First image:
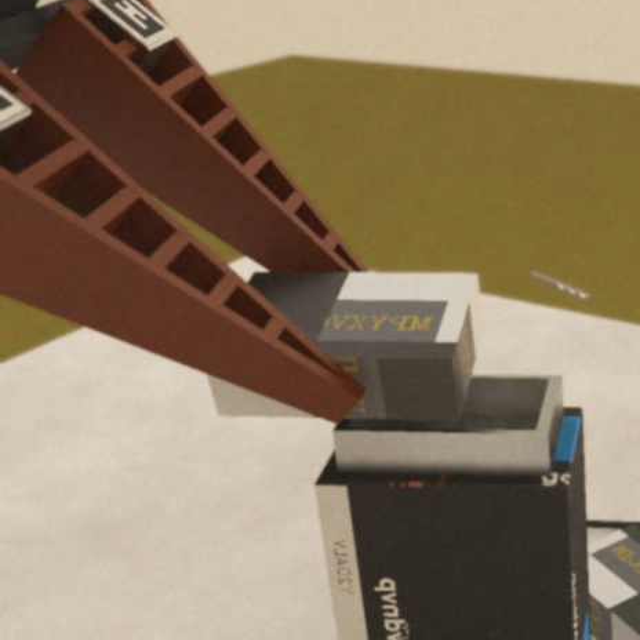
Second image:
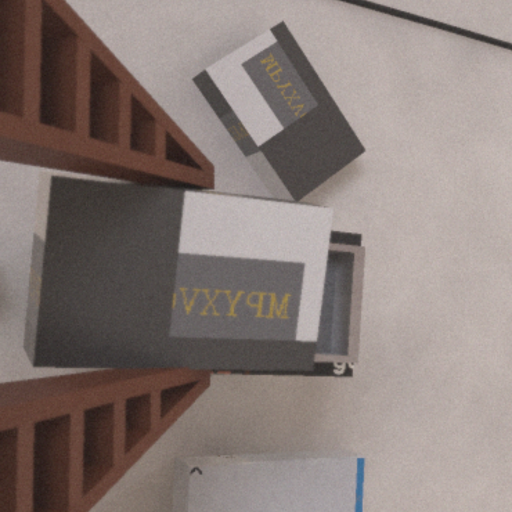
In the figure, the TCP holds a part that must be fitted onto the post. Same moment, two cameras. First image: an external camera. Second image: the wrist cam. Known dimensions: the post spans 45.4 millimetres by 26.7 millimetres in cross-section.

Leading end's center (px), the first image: (357, 372)
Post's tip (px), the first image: (452, 401)
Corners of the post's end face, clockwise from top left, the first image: (367, 372), (562, 375), (548, 434), (332, 430)
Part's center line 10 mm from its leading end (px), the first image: (350, 335)
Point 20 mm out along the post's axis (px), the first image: (444, 318)
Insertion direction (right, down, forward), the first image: [0.03, 0.92, 0.40]
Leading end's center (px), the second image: (172, 269)
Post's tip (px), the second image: (267, 298)
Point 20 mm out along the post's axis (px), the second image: (303, 298)
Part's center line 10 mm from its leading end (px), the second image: (185, 277)
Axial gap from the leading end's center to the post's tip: 4.7 mm
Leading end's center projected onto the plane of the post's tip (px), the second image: (166, 270)
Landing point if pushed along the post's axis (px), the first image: (359, 391)
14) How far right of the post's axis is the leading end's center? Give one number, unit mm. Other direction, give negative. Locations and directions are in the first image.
-19.7
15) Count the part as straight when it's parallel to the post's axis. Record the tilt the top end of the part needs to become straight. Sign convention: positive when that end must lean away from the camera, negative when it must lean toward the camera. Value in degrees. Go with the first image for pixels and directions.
9.5°
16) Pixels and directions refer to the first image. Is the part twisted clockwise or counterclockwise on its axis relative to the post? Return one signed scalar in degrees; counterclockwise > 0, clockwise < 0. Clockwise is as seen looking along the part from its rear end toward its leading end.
0.7
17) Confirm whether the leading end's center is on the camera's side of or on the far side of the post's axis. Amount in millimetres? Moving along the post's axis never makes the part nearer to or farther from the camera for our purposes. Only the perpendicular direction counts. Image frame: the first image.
10.3 mm to the far side
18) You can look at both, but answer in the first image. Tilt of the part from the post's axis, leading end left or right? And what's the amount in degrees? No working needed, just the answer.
2.2 degrees right
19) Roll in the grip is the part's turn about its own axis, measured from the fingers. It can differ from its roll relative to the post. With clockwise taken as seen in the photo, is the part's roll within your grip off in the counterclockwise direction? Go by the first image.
No
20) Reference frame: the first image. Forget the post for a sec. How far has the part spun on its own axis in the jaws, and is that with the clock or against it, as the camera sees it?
2.9 degrees with the clock
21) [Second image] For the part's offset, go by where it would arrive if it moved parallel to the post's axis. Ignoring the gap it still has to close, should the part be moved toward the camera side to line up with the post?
No
